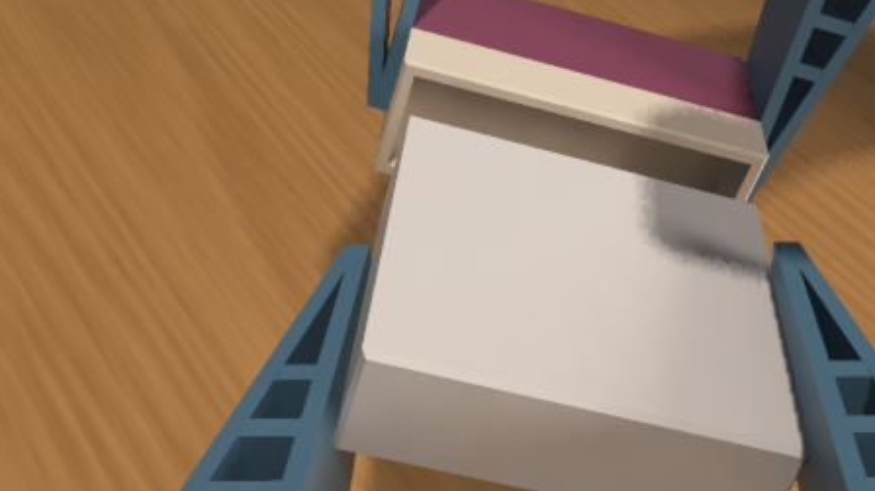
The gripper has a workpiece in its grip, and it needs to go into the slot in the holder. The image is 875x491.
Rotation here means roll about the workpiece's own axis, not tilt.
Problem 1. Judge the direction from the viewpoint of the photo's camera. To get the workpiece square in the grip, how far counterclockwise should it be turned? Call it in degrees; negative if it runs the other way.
+18
